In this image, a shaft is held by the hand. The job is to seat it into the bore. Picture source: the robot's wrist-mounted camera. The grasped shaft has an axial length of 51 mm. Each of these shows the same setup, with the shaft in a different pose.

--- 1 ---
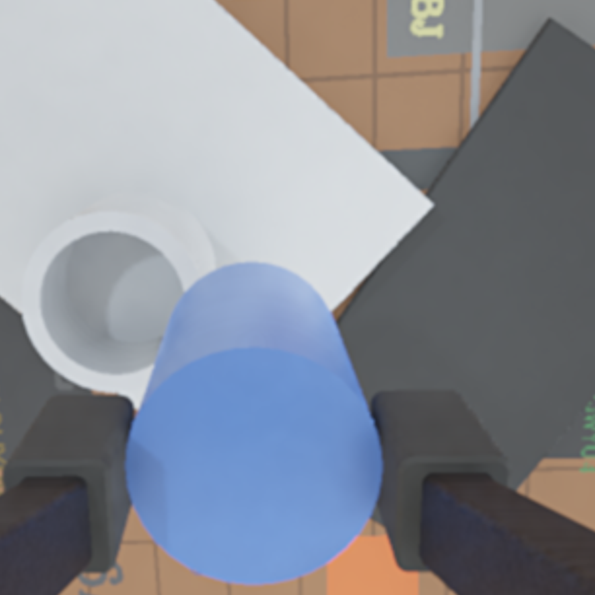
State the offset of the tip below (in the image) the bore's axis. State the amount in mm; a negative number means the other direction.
0
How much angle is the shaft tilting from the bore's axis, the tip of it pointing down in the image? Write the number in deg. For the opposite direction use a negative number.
1
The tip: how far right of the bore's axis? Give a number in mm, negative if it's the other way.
27
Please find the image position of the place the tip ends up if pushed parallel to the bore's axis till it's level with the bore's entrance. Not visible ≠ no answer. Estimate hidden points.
(255, 308)

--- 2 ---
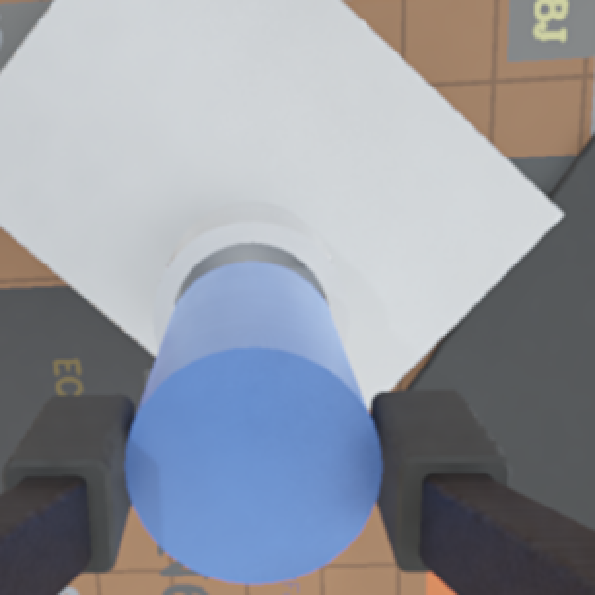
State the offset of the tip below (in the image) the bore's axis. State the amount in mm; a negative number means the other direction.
0
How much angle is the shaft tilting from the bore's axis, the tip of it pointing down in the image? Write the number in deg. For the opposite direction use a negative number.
0
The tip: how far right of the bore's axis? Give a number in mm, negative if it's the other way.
0
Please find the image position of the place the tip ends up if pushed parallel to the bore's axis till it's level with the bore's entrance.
(250, 320)

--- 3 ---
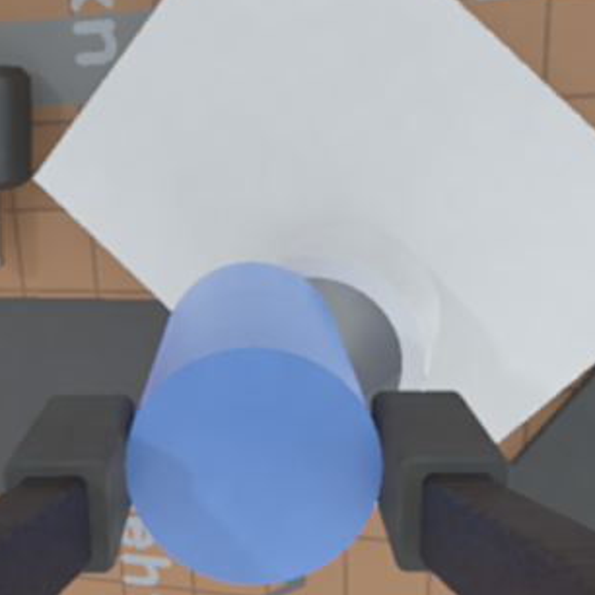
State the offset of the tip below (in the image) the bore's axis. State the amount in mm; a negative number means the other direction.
-3
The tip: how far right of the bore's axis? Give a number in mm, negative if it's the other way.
-10
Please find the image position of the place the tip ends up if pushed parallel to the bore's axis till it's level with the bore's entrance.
(259, 337)

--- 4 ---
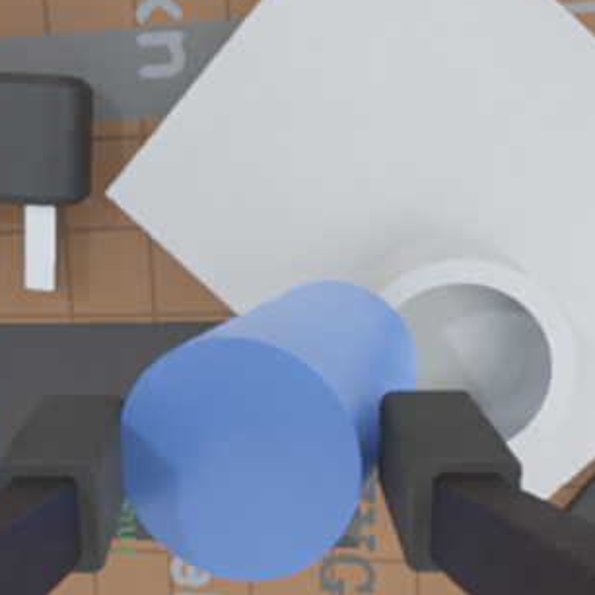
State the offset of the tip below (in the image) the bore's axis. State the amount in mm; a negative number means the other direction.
0
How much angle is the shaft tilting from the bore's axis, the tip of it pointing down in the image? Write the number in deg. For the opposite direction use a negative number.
2
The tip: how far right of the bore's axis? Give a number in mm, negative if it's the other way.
-20
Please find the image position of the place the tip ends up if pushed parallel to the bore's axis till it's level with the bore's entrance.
(330, 362)

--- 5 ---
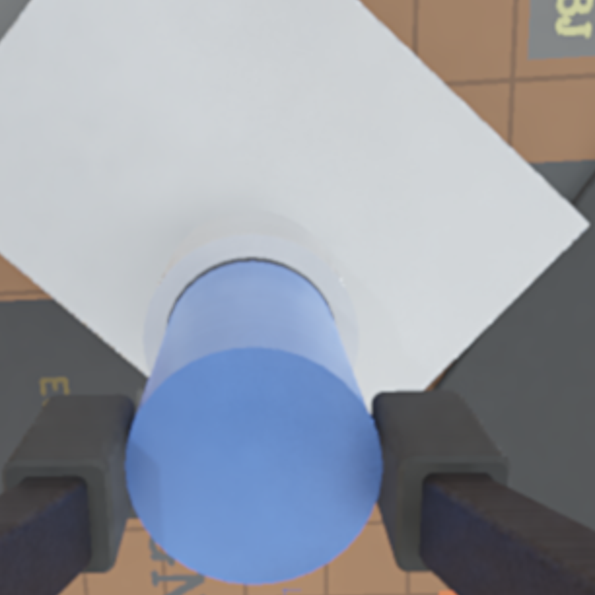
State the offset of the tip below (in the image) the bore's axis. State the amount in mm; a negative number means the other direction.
0
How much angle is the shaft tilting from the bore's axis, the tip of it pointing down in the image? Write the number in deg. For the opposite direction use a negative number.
0
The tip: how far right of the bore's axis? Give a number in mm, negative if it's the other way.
0
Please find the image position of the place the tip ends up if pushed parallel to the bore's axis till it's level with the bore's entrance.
(250, 343)
